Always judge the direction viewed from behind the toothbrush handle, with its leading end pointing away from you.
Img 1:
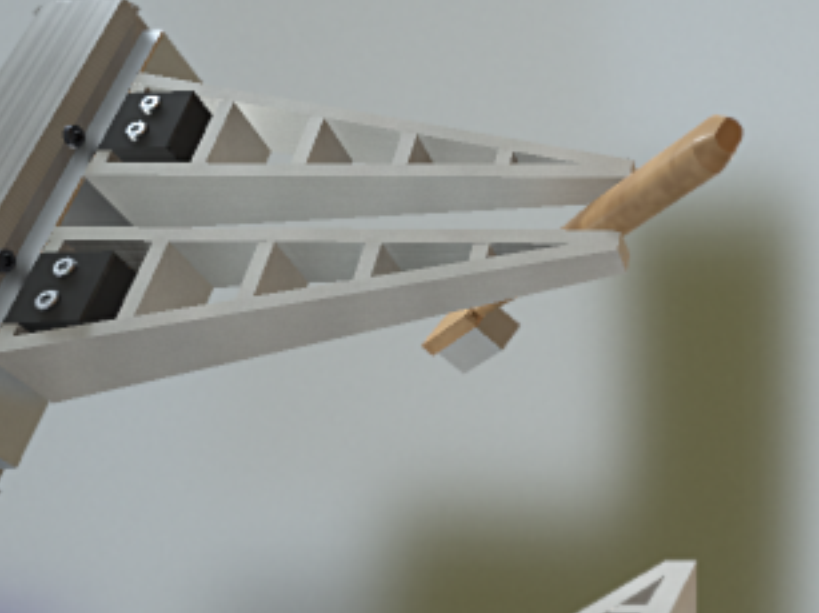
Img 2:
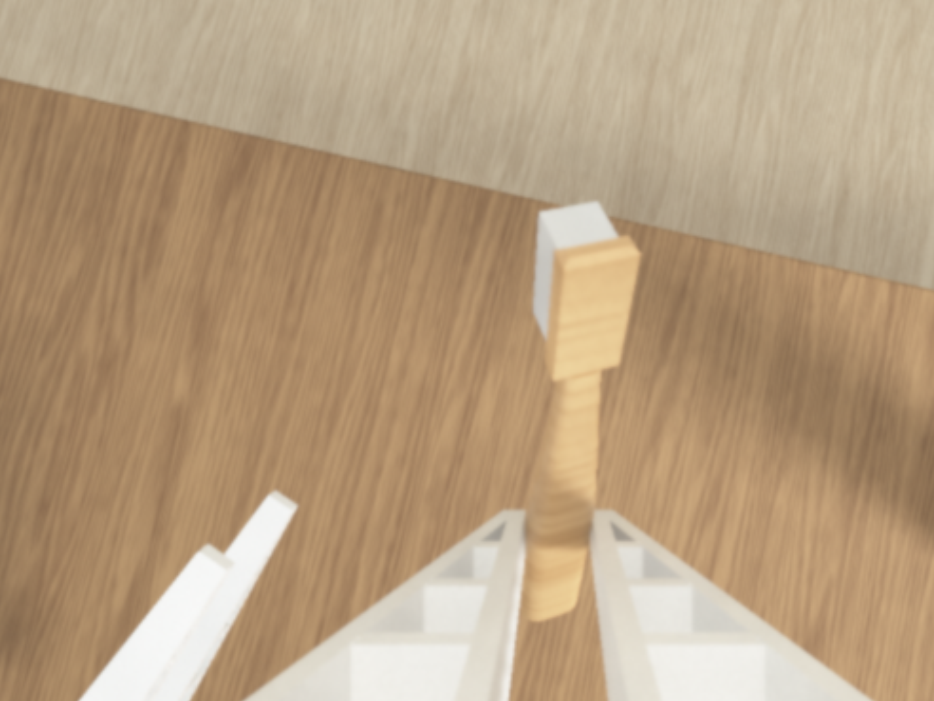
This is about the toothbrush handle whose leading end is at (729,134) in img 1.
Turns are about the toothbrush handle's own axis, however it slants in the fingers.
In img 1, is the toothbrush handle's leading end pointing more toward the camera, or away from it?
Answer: Toward
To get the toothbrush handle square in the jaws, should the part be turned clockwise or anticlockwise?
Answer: Clockwise
